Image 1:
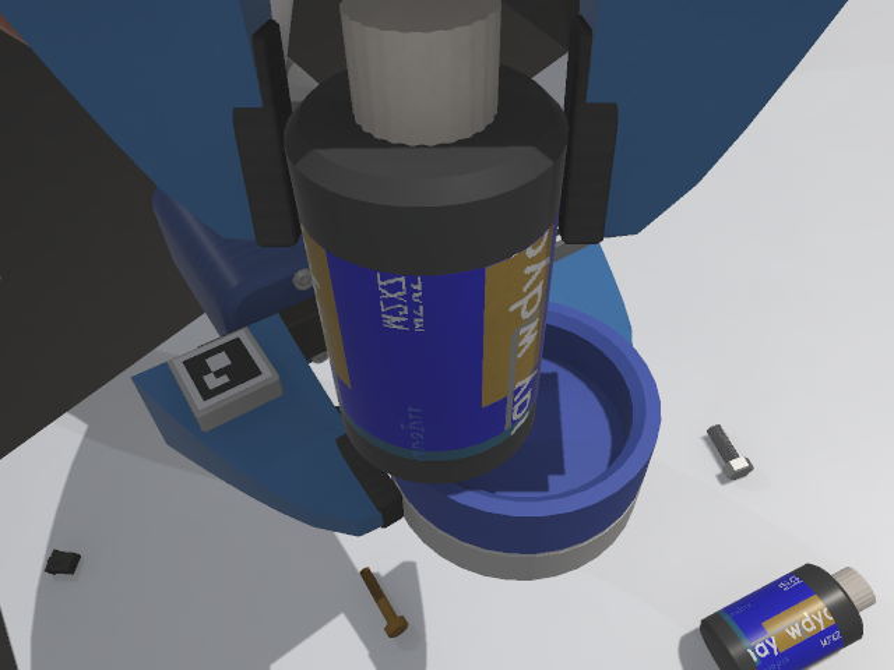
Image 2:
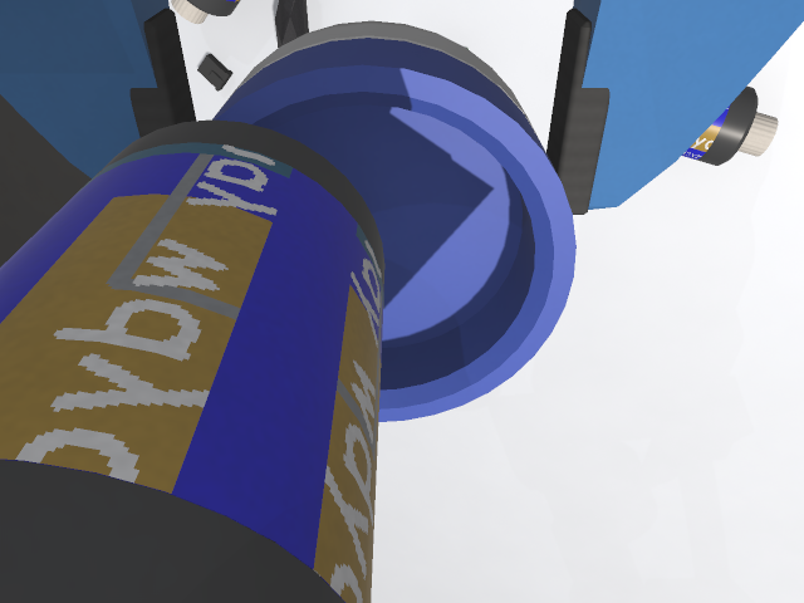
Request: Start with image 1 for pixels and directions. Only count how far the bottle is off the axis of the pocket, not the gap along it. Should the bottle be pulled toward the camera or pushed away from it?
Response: pushed

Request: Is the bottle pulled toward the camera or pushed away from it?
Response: pulled

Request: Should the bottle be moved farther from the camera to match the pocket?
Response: Yes

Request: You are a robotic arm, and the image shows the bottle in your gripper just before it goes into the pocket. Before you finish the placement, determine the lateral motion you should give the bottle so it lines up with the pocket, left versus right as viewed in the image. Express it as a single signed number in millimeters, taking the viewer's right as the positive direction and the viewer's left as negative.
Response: +14.2 mm

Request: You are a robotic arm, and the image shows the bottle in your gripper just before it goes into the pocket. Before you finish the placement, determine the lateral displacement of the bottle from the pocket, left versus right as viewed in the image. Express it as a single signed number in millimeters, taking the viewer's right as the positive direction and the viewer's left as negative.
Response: -14.2 mm

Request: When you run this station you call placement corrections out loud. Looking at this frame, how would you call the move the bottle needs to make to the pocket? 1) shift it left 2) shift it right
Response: 2
